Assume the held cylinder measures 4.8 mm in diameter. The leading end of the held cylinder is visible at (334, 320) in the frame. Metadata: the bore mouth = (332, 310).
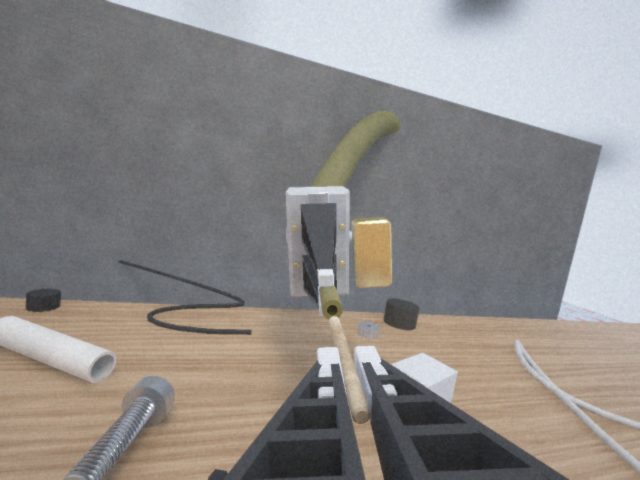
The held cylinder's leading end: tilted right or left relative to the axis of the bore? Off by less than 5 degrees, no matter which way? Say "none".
none
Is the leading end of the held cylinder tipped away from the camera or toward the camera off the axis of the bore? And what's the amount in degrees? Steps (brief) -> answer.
If it were straight, the held cylinder would be seen about 21° from end-on
It's seen about 25° from end-on
Its back end leans 25 - 21 = 4° away from the camera, so its leading end points toward the camera
=> 4 degrees toward
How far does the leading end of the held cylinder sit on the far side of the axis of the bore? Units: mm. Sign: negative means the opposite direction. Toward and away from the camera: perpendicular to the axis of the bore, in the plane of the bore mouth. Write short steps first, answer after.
Leading end at (334, 320), bore at (332, 310)
Gap along the axis ≈ 8.3 mm
Pushed straight in, it lands at (332, 314)
Its miss has a component of 4.3 px away from the camera
Scale that way ≈ 2.04 px/mm
Offset = 4.3 / 2.04 = 2.1 mm
=> +2.1
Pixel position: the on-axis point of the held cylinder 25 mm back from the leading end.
(342, 349)
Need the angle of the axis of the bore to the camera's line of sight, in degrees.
20
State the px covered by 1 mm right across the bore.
2.1
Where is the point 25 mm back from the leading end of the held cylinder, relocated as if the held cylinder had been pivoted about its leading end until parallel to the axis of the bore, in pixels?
(339, 346)
